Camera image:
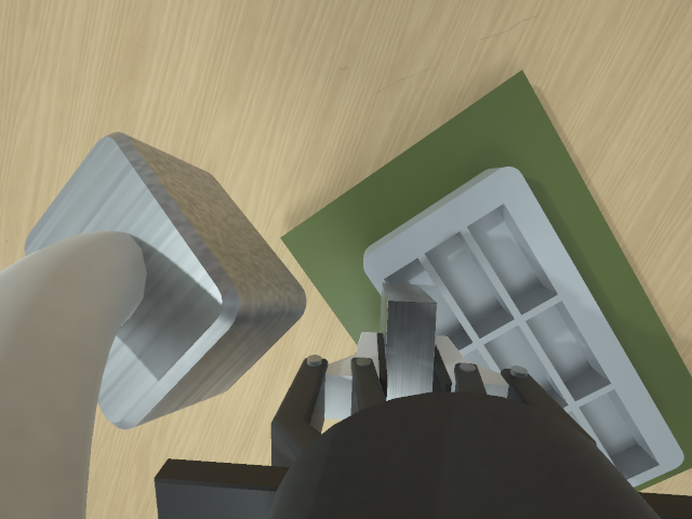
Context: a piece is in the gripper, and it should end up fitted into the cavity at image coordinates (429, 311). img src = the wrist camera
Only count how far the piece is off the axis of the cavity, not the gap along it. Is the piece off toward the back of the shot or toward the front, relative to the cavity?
Toward the back
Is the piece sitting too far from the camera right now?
Yes
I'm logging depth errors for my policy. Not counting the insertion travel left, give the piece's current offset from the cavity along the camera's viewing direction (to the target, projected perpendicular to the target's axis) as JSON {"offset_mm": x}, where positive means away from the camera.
{"offset_mm": 4.5}
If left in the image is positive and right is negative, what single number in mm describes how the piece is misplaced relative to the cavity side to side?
+17.6 mm
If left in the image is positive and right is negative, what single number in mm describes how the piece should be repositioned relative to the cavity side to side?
-17.6 mm
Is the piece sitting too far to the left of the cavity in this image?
Yes
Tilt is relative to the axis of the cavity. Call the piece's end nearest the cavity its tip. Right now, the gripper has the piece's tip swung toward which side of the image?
Left
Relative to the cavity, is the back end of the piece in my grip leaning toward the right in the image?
Yes
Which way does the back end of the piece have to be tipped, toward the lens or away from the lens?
Away from the lens
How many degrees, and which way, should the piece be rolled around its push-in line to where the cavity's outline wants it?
36° counterclockwise.
